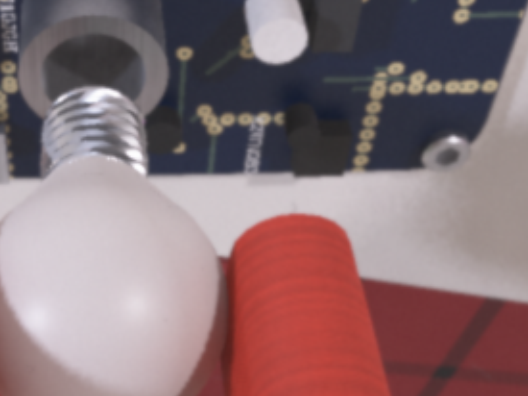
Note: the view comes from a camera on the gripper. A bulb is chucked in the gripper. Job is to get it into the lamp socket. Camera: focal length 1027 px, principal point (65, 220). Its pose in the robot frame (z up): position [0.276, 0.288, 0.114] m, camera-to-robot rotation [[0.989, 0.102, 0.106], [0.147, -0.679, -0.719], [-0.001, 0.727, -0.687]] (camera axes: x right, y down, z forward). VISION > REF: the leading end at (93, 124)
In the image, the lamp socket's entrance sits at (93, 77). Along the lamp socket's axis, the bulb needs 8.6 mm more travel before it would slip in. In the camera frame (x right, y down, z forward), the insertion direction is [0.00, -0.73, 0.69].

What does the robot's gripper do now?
It's lined up and straight, so guide it straight in.

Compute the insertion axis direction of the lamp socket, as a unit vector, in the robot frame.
[0.00, 0.00, -1.00]

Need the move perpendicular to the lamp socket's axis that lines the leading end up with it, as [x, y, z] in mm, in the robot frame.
[0.1, 0.0, 0.0]
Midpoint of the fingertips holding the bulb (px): (97, 288)
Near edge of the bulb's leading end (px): (92, 85)
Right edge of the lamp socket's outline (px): (146, 75)
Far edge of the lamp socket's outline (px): (94, 117)
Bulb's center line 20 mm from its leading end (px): (96, 253)
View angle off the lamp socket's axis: 39 degrees
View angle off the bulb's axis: 41 degrees
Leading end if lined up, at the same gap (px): (94, 123)
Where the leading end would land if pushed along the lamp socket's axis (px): (92, 77)
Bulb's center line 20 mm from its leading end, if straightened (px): (96, 253)
